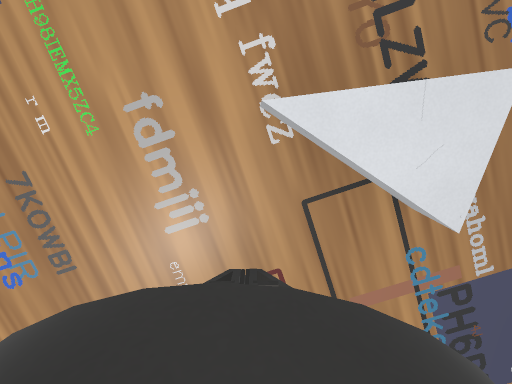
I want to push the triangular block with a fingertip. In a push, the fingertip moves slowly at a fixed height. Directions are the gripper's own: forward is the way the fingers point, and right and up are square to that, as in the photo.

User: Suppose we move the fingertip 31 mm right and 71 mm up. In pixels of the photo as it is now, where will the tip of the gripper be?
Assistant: (339, 73)

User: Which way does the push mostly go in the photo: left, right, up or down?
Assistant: up

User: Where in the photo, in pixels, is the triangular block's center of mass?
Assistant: (394, 135)

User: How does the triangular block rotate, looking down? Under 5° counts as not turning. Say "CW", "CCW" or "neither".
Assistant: CW
